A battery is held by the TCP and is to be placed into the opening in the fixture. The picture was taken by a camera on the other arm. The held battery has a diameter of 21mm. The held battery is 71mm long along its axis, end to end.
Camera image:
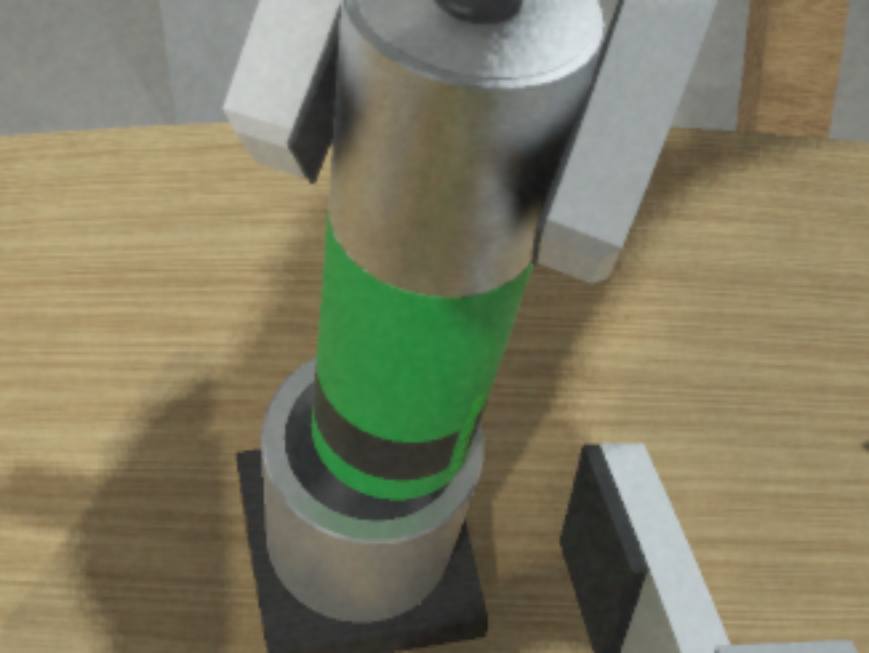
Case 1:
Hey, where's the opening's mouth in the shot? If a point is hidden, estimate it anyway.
(373, 438)
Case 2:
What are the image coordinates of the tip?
(392, 427)
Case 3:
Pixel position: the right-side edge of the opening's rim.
(461, 453)
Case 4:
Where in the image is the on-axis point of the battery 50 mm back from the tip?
(445, 164)
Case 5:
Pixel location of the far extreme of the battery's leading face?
(402, 360)
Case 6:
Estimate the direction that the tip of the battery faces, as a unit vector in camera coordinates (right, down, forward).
[0.02, 0.41, 0.91]
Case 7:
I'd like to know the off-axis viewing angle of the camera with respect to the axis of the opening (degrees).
27 deg
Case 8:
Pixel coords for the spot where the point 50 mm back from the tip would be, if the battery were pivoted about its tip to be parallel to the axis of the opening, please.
(434, 174)
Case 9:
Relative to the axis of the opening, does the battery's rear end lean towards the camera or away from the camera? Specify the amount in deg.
away, 2 deg
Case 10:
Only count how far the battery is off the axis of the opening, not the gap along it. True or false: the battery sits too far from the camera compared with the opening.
True
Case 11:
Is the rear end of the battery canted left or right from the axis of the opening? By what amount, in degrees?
right, 1 deg
